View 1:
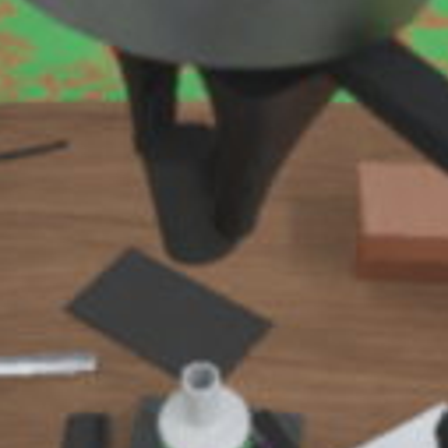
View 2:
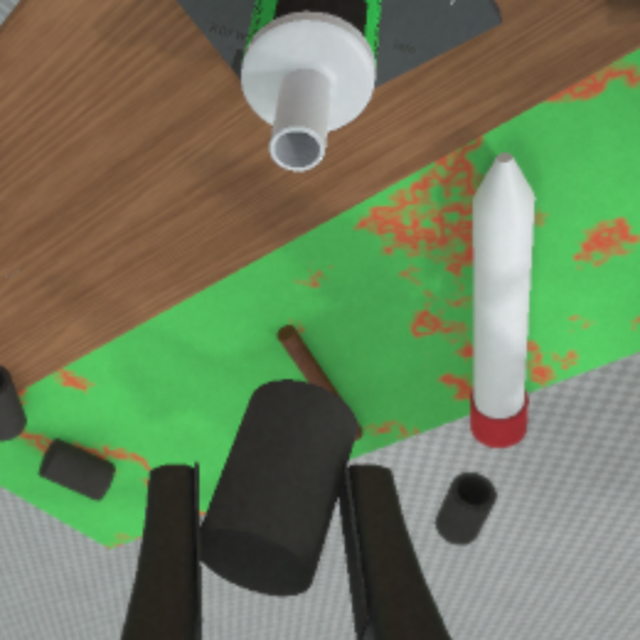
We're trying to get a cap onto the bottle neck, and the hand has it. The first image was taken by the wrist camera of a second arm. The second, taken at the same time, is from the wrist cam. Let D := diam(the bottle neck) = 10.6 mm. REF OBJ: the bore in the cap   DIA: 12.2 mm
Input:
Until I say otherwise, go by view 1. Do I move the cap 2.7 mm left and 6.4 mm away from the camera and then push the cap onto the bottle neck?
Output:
No. Tilt the cap's rear end 6.5 degrees right and 7.8 degrees toward the camera, pivoting on its leading end. Then make that move, and push it straight on.

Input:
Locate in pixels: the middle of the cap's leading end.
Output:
(201, 242)

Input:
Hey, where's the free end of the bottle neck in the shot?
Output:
(200, 377)

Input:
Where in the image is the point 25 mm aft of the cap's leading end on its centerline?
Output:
(181, 149)

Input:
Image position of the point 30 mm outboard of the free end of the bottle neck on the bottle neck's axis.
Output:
(195, 309)

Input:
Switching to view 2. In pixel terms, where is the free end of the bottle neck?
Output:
(297, 149)

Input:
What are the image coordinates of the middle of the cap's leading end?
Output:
(303, 414)

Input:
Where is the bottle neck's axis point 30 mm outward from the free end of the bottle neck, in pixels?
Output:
(281, 260)

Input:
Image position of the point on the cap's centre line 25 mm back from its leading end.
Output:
(256, 553)

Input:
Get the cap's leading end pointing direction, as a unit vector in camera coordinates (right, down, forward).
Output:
[0.34, -0.75, 0.57]

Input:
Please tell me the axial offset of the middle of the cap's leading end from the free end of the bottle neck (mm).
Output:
60.6 mm

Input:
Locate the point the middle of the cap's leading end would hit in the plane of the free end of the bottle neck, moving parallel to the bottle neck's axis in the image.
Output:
(331, 160)

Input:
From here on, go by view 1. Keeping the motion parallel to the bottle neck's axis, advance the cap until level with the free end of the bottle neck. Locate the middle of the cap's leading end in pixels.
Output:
(211, 395)
